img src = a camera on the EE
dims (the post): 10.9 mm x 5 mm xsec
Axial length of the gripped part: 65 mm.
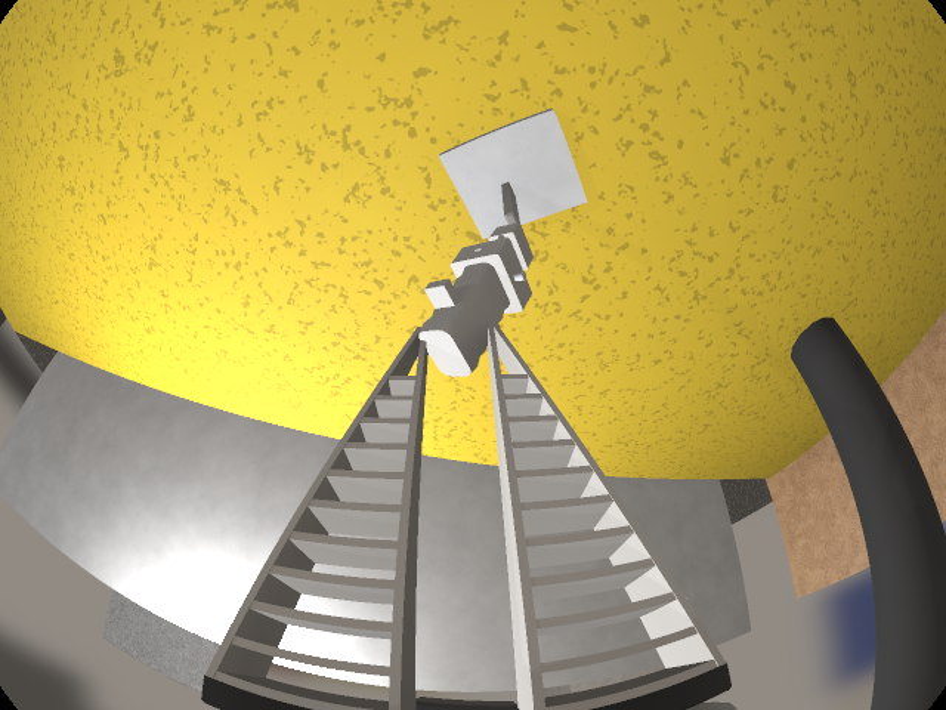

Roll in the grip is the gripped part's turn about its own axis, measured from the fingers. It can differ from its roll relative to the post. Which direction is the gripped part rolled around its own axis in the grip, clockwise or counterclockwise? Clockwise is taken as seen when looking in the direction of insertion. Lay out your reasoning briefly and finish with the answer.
Across its leading end, its midline runs from (507, 224) to (522, 259)
Square in the fingers, that would run from (517, 224) to (513, 259)
So it's rolled about 28° counterclockwise
Final answer: counterclockwise
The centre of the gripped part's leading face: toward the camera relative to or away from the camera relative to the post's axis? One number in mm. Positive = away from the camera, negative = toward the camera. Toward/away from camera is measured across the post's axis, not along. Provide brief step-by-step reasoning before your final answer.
Leading end at (515, 242), post at (513, 223)
Gap along the axis ≈ 32.0 mm
Pushed straight on, it lands at (511, 211)
Its miss has a component of 12.3 px toward the camera
Scale that way ≈ 1.85 px/mm
Offset = 12.3 / 1.85 = 6.6 mm
Final answer: -6.6
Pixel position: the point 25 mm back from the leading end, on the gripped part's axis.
(494, 275)
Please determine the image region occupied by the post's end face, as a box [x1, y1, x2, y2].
[505, 214, 520, 232]
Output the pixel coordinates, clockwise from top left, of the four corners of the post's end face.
(505, 216), (512, 214), (520, 230), (513, 232)
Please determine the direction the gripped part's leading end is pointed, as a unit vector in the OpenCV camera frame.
[0.38, -0.70, 0.61]
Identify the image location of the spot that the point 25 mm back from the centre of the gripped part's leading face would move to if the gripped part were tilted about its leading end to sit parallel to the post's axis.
(519, 276)
